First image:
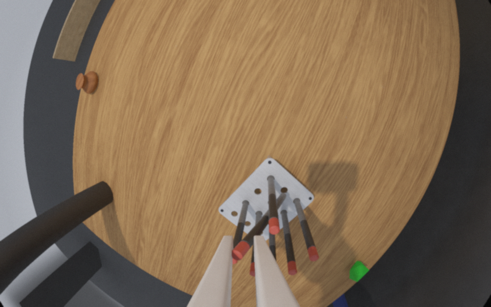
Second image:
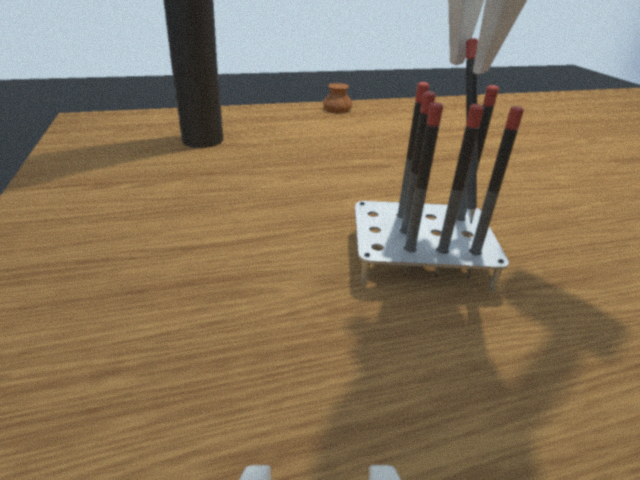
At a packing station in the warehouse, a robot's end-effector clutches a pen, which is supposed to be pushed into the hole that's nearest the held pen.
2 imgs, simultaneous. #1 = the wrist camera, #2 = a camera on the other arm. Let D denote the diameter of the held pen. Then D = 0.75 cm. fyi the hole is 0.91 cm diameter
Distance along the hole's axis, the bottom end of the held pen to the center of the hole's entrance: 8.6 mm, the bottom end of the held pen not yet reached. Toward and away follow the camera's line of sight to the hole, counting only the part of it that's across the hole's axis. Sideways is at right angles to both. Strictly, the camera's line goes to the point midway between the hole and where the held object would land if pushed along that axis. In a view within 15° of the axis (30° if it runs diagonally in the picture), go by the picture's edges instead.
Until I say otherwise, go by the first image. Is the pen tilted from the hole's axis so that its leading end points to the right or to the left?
Right
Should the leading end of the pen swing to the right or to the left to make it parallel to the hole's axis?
Left
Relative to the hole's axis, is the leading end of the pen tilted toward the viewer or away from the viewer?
Away
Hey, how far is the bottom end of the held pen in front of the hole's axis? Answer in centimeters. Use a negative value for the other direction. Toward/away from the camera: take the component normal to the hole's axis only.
0.06
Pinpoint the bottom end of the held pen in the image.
(285, 192)
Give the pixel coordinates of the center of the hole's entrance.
(284, 190)
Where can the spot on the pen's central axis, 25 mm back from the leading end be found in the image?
(280, 200)
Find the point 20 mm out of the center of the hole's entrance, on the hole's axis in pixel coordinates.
(285, 197)
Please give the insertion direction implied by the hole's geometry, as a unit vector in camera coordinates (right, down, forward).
[0.11, -0.20, 0.97]
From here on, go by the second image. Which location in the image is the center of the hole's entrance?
(467, 234)
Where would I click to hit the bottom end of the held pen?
(471, 223)
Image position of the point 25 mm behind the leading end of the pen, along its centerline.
(471, 189)
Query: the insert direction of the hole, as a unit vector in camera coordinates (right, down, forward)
[-0.04, 0.83, 0.56]
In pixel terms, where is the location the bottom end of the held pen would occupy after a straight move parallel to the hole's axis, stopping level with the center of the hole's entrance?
(468, 233)
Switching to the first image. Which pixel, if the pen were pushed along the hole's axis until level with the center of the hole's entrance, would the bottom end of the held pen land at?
(284, 189)
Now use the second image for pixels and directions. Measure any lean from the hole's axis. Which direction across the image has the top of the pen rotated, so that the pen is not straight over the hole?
Left
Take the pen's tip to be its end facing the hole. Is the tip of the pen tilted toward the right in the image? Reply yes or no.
yes
